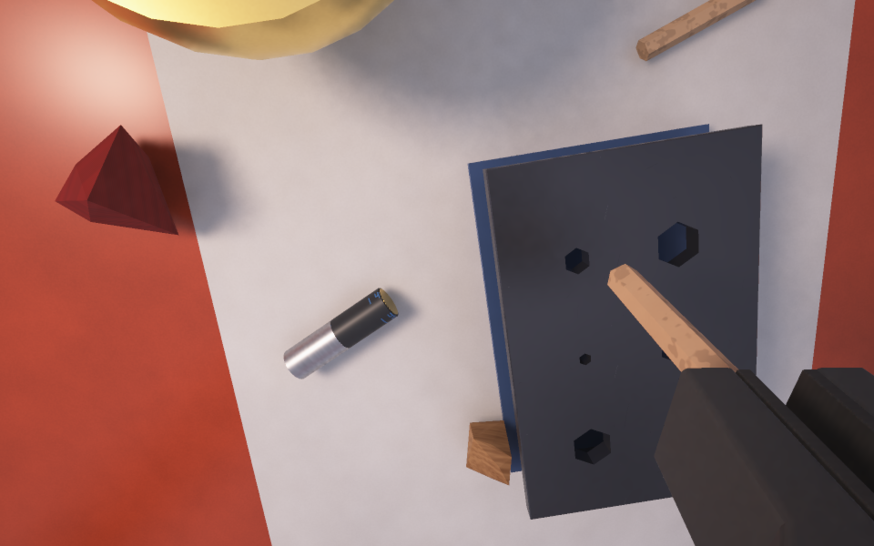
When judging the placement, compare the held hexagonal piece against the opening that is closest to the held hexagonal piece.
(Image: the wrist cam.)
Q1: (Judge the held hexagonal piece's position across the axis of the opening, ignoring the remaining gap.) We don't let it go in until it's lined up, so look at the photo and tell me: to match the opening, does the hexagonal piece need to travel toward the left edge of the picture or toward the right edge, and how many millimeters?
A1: Toward the right edge, 0.7 mm
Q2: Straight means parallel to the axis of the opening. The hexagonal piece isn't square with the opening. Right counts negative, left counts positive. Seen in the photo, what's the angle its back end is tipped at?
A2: -2°
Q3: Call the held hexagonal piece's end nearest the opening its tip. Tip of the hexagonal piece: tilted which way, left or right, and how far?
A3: 2° to the left
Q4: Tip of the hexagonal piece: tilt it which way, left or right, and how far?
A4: 2° to the right
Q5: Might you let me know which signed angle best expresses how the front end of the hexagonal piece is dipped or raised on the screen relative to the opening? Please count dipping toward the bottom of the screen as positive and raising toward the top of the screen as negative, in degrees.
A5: -13°
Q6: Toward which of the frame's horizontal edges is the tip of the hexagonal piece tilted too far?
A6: Toward the top edge
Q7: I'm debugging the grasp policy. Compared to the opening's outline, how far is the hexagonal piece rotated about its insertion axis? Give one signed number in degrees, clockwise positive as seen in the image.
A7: 9°
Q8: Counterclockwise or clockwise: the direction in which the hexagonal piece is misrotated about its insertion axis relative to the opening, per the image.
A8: clockwise
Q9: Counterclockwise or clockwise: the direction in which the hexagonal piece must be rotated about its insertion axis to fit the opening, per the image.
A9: counterclockwise
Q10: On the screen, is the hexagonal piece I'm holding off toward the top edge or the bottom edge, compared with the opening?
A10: top
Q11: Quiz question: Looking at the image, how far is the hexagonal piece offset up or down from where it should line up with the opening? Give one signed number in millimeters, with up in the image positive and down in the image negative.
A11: +3.8 mm
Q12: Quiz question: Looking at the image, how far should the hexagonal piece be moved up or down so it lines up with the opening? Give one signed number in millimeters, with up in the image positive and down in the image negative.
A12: -3.8 mm
